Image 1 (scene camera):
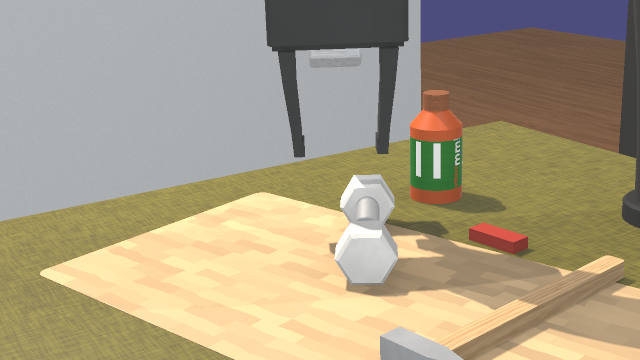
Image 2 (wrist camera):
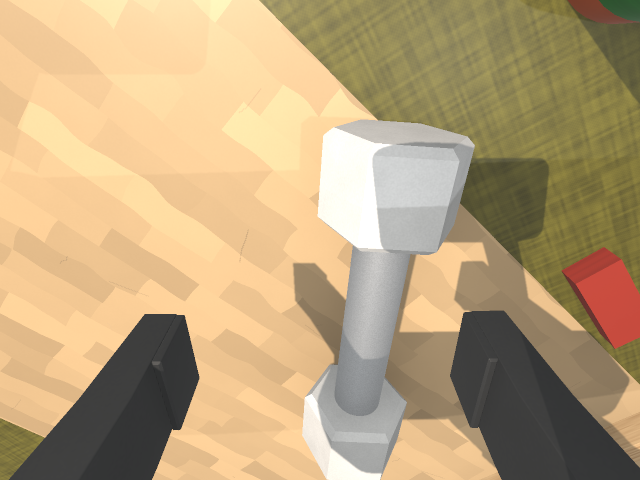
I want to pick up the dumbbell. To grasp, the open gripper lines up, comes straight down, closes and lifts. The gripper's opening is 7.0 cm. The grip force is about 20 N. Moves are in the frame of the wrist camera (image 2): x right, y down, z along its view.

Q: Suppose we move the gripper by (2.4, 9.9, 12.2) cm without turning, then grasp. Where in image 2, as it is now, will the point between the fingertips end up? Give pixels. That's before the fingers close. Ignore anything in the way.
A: (361, 452)

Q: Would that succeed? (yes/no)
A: no

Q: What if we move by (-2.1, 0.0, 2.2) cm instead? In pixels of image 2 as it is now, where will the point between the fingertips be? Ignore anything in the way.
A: (259, 326)

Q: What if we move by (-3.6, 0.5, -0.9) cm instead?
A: (175, 375)
